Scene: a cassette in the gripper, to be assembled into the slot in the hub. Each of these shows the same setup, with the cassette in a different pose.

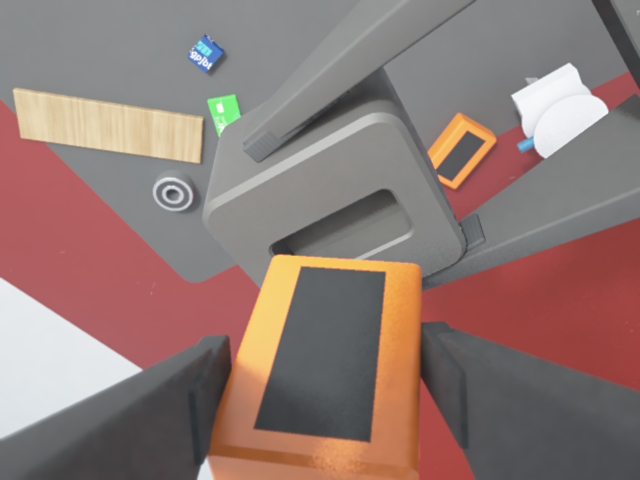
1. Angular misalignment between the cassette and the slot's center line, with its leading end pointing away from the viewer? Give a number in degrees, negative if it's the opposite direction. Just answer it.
2
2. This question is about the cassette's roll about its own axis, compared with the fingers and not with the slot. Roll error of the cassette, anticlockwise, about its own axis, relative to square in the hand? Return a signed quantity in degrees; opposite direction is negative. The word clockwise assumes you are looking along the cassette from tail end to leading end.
0
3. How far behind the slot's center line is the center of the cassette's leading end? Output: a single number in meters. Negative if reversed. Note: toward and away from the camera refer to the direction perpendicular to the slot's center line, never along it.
0.0000
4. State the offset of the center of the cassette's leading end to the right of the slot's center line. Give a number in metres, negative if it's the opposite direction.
0.0000
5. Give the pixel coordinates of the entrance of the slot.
(341, 240)

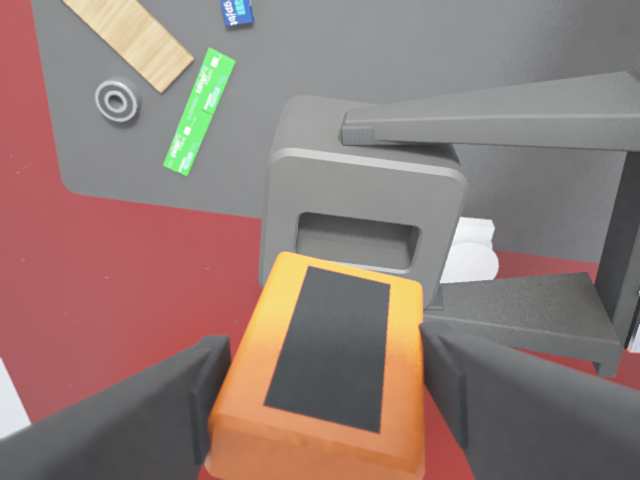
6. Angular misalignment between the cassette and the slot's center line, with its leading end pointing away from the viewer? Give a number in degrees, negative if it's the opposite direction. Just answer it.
4
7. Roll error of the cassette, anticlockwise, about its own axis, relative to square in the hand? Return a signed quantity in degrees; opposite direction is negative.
-13
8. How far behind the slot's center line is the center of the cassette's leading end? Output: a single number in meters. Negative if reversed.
-0.0075
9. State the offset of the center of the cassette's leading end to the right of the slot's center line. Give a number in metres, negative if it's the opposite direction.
-0.0031
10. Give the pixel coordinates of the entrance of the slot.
(356, 243)

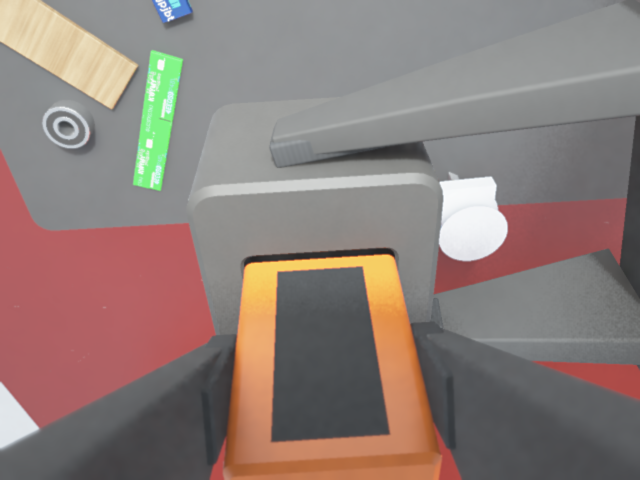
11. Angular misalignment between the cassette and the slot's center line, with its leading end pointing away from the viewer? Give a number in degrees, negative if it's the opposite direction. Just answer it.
0
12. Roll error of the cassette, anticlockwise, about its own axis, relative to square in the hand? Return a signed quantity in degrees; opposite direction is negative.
0
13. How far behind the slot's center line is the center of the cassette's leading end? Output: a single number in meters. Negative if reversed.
0.0000
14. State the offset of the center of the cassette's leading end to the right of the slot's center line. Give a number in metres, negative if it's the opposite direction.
0.0000
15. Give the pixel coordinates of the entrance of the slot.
(320, 280)

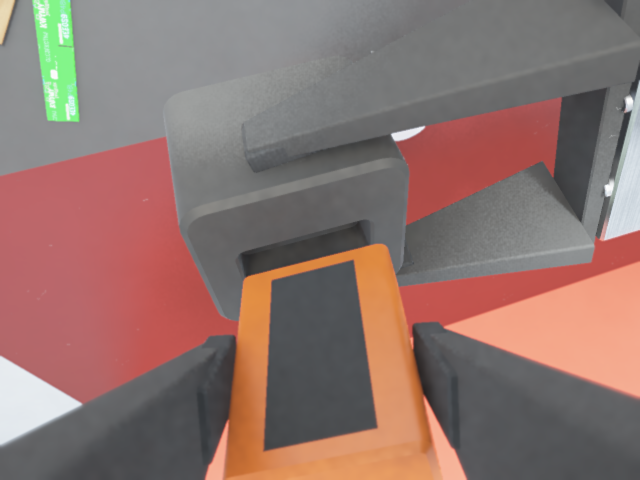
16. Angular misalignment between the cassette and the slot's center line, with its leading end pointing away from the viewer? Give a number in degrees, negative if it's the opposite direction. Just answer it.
17
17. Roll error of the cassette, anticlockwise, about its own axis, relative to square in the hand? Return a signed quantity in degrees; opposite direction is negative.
14
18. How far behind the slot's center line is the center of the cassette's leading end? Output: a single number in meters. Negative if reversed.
-0.0083
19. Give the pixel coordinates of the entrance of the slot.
(307, 255)

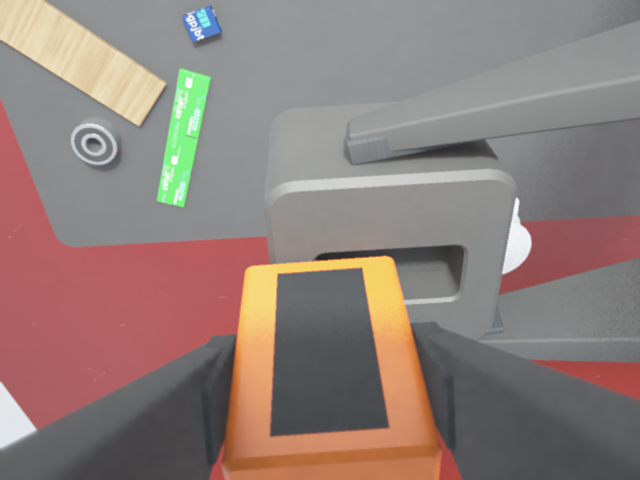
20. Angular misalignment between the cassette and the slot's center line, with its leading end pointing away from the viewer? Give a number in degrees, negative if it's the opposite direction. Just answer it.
0
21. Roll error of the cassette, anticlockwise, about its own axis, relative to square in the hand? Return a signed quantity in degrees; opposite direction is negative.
1
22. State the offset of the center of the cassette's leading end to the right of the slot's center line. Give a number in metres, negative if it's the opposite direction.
-0.0178
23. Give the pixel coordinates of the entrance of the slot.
(389, 278)
